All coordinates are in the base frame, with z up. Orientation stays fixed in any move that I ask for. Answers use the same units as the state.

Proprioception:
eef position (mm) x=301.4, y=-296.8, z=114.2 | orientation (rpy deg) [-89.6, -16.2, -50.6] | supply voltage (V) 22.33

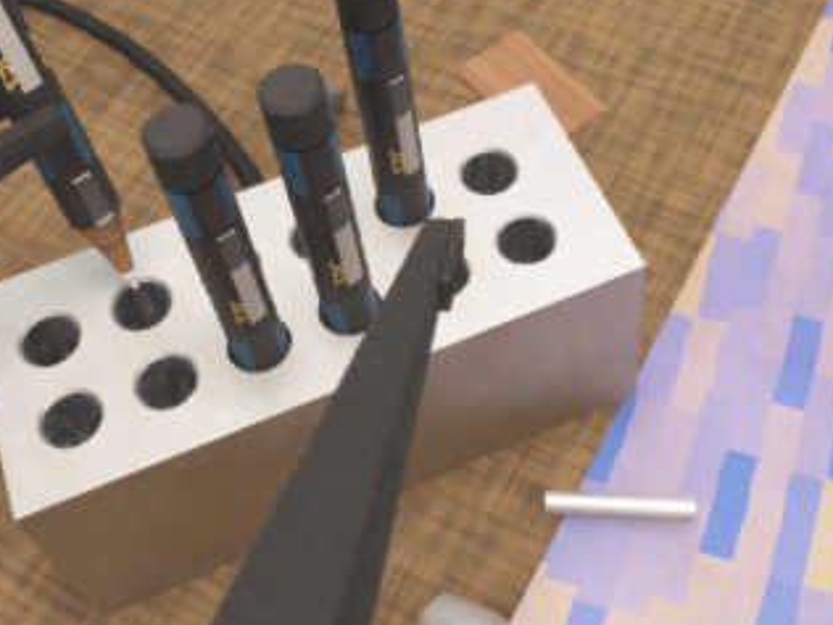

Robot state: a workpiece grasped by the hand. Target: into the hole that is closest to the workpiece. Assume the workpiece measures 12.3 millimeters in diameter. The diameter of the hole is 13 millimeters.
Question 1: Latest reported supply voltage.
22.33 V
